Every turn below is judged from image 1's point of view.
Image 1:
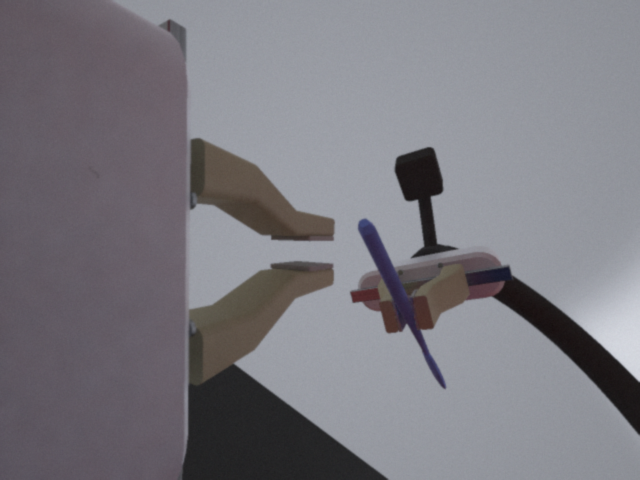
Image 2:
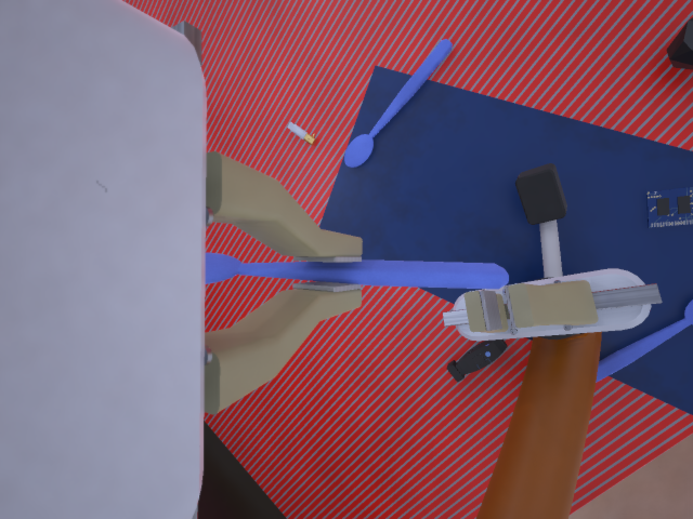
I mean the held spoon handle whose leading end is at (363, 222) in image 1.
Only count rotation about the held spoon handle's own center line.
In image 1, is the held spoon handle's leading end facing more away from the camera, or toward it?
Toward

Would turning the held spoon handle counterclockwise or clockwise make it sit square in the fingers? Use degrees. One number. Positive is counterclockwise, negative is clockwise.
-27

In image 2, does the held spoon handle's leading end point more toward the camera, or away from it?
Away

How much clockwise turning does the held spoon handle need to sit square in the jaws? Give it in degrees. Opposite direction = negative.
27
